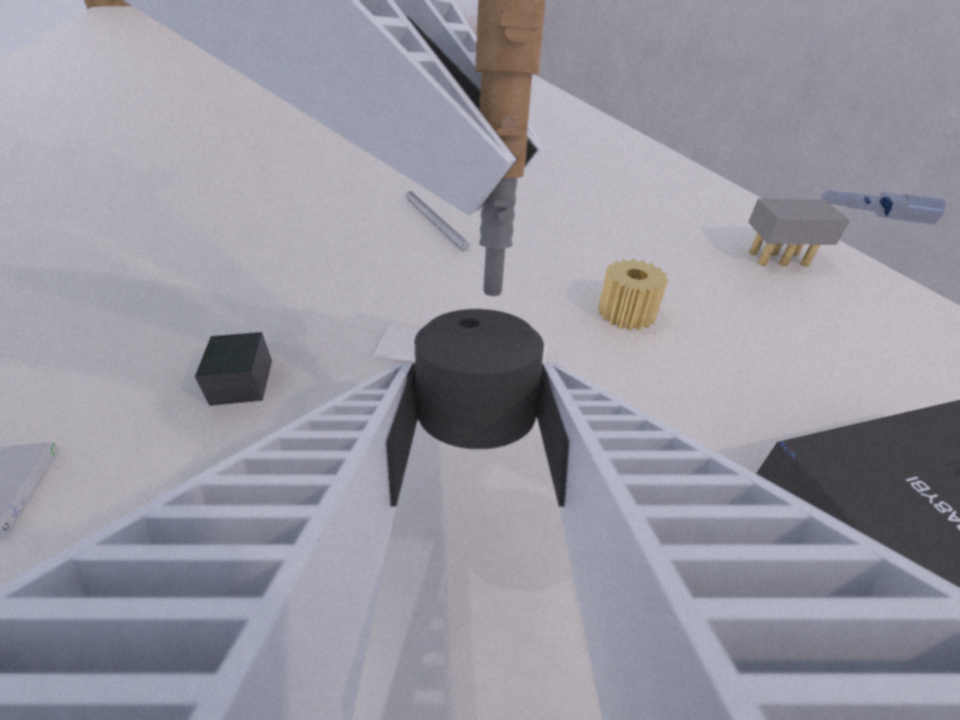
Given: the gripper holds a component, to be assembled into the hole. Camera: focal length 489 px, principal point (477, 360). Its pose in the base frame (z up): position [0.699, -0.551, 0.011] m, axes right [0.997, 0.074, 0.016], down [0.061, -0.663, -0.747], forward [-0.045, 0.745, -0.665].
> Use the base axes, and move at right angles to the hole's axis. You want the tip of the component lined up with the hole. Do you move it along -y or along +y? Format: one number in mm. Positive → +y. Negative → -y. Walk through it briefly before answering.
Move right ≈ -5.4 mm, along [1.00, 0.05, -0.01]
Move to the far side ≈ -3.4 mm, along [-0.05, 0.98, -0.21]
y: -5.4 × 0.05 + -3.4 × 0.98 = -3.6 mm
Final answer: -3.6
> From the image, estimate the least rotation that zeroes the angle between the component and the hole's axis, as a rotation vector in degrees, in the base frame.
[2, -1, 0]
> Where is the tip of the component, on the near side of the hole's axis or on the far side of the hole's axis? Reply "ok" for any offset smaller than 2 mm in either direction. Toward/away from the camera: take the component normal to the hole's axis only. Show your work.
Leading end at (492, 293), hole at (469, 323)
Gap along the axis ≈ 6.6 mm
Pushed straight in, it lands at (491, 318)
Its miss has a component of 5.8 px to the far side
Scale that way ≈ 1.73 px/mm
Offset = 5.8 / 1.73 = 3.4 mm
Final answer: Far side
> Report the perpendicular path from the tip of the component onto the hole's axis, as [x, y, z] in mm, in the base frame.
[-5.3, -3.5, 0.7]
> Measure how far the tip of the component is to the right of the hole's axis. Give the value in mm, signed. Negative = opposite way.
5.4
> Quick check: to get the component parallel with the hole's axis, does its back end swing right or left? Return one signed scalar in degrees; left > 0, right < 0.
1
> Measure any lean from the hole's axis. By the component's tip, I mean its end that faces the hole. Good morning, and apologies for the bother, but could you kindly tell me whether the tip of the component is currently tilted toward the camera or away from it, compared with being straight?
Toward
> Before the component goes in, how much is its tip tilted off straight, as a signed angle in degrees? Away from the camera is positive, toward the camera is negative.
-2°
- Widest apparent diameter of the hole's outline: 22 px
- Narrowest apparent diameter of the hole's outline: 9 px
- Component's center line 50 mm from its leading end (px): (508, 51)
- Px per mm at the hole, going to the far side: 1.8
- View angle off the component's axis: 70 degrees
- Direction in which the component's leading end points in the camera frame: [-0.05, 0.88, 0.47]
